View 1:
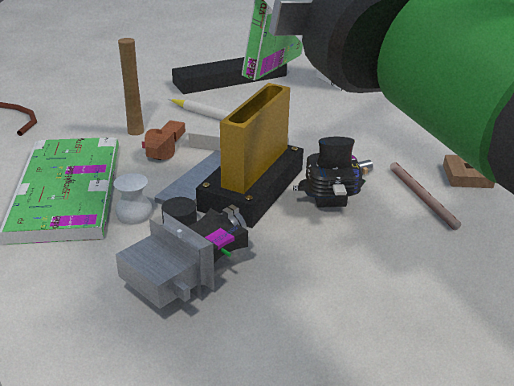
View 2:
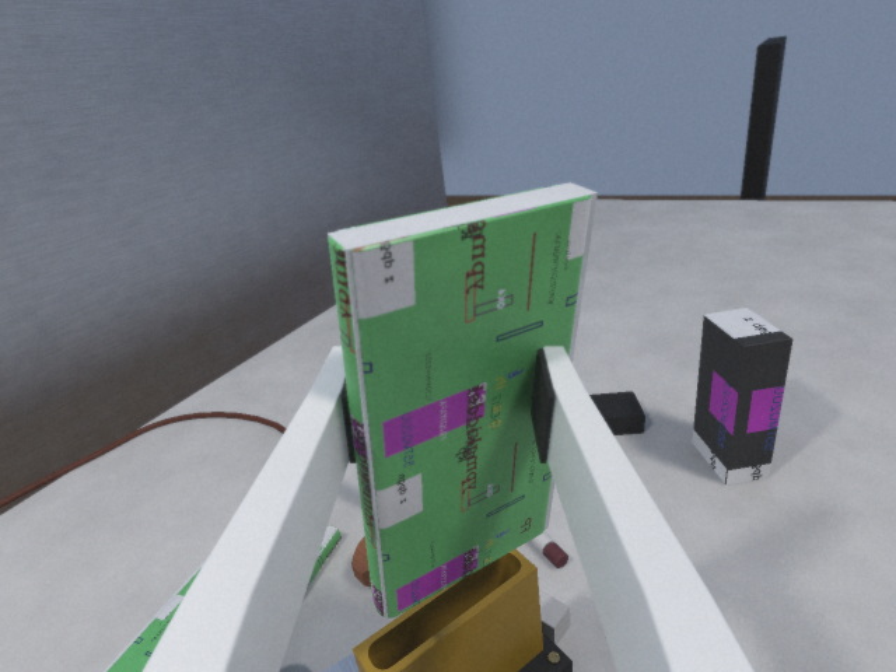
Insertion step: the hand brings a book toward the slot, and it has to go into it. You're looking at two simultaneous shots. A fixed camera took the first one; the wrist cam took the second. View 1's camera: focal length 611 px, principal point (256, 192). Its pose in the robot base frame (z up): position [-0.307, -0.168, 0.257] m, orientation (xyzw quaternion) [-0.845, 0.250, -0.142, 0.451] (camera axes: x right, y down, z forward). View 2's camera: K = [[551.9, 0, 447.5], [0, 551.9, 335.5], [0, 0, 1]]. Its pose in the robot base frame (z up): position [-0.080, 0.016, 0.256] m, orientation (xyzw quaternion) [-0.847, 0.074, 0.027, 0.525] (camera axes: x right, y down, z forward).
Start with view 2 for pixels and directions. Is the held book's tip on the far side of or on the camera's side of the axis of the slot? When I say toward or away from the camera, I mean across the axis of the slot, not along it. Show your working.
View 2: tip at (464, 560), slot at (449, 605)
View 1: tip at (272, 64), slot at (257, 103)
Let g be the gap along the axis, d the offset away from view 2's camera, and s the offset to the right in view 2
s ≈ 8.1 mm
In view 2 it looks 12.7 mm out along the axis: 0.61 g + 0.79 d - 0.02 s = 12.7
In view 1 it looks 26.3 mm out along the axis: 0.9 g + 0.35 d + 0.25 s = 26.3
Solving: g = 29.5 mm, d = -6.5 mm
Answer: camera's side

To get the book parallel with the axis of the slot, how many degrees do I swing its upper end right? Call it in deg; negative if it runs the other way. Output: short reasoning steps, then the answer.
Tip at (464, 560)
50 mm back along its center line: (466, 454)
If it were straight, that would be at (445, 445)
The difference has a component of 18.3 px right
At about 3.32 px/mm, that's 18.3 / 3.32 = 5.5 mm
Its upper end leans asin(5.5 / 50) = 6° that way, so its tip points left
Answer: -6

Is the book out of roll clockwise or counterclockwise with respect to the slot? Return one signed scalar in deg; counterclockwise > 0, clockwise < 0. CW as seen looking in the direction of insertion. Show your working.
Across its tip, its midline runs from (376, 608) to (538, 519)
Matched to the slot, that would run from (380, 614) to (534, 514)
So it's rolled about 4° clockwise
Answer: -4

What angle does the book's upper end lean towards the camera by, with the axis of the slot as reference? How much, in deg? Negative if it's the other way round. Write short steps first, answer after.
Tip at (464, 560)
50 mm back along its center line: (466, 454)
If it were straight, that would be at (445, 445)
The difference has a component of 11.7 px towards the camera
At about 2.1 px/mm, that's 11.7 / 2.1 = 5.6 mm
Its upper end leans asin(5.6 / 50) = 6° that way, so its tip points away from the camera
Answer: 6

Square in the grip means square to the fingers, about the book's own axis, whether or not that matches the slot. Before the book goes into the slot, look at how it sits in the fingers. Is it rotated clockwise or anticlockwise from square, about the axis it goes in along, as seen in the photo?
It's rotated anticlockwise from square.

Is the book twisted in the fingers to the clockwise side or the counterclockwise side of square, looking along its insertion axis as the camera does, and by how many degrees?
the counterclockwise side, 32 degrees

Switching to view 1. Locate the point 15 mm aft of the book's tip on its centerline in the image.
(277, 43)

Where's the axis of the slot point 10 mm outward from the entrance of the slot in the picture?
(257, 90)

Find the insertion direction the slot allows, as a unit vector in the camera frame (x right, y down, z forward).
[-0.02, 0.83, 0.55]

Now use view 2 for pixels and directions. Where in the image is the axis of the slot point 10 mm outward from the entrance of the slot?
(445, 587)

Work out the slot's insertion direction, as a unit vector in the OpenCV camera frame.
[0.12, 0.89, 0.45]

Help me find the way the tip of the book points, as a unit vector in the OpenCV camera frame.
[0.00, 0.85, 0.53]

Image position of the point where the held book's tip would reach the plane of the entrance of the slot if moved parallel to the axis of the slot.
(473, 616)

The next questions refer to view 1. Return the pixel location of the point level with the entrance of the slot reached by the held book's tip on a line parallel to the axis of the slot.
(271, 103)

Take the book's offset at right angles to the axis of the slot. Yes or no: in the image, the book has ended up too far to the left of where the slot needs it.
No
